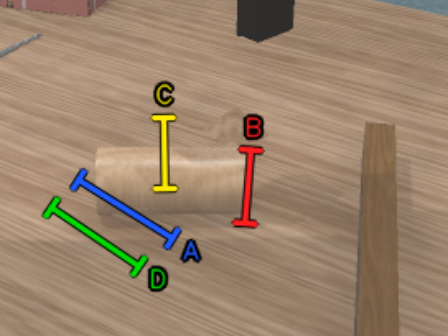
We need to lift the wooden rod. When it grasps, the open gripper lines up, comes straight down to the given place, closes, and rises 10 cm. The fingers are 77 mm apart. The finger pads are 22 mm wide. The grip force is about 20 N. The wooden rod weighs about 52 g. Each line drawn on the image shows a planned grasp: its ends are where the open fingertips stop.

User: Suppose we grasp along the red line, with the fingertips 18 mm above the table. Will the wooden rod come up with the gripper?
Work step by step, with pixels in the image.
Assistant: Open fingertips: (245, 223) and (250, 150)
Way in: clear.
The fingers overlap it by 19 mm from their tips.
Width at the pads: 36 mm
Once gripped, the pads press on it head-on.
Weight: about 52 g
Center of mass: (172, 180), 38 mm horizontally from the middle of where it's gripped
The pads can hold that.
Answer: Yes.
